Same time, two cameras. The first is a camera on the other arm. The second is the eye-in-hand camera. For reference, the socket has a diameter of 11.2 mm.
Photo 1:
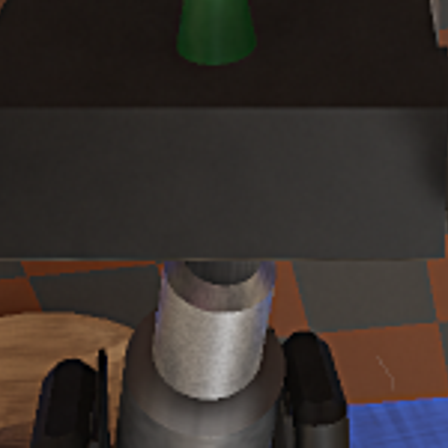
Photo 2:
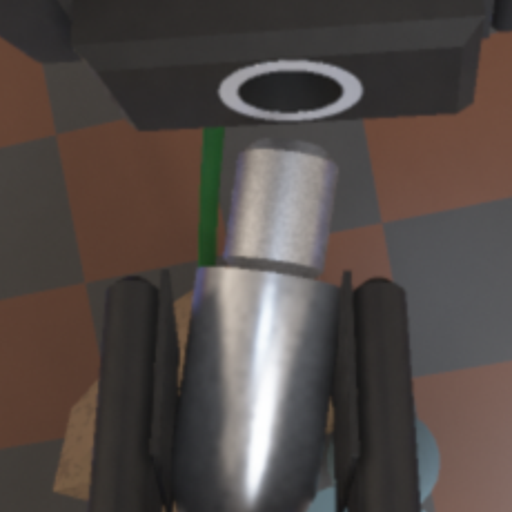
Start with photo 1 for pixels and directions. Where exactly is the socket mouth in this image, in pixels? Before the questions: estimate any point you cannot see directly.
[221, 200]
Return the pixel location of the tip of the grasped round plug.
[222, 253]
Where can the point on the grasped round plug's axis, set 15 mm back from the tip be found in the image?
[204, 368]
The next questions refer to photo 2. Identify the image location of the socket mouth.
[290, 92]
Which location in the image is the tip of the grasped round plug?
[290, 147]
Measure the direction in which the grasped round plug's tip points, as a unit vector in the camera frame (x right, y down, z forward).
[0.14, -0.99, 0.02]
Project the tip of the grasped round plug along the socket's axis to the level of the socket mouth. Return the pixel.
[290, 93]
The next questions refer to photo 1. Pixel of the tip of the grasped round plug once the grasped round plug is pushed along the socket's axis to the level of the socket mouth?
[221, 198]
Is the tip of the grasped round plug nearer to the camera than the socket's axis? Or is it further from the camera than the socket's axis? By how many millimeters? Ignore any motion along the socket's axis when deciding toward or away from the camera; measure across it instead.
0.2 mm further
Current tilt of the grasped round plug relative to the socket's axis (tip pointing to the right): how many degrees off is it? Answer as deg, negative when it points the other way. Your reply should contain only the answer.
8.1
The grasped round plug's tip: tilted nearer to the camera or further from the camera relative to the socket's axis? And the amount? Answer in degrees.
7.6° nearer
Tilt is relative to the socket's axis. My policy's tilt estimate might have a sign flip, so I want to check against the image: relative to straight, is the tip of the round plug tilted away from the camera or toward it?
The tip is tilted toward the camera.
